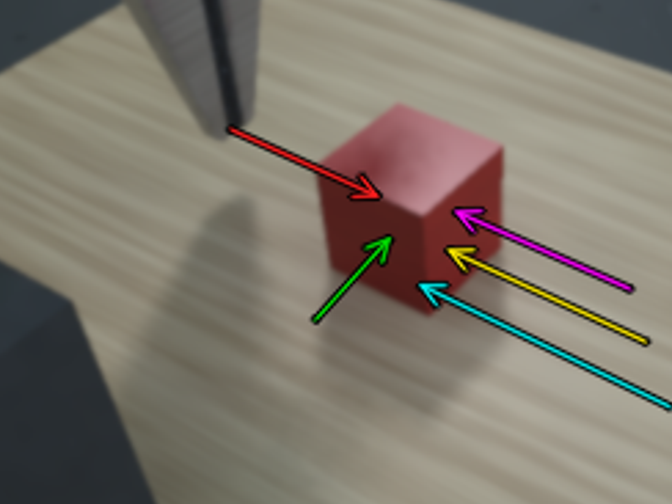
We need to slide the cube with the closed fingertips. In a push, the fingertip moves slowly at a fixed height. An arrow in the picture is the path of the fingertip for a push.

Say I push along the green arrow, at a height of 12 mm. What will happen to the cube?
It slides along with almost no turn.
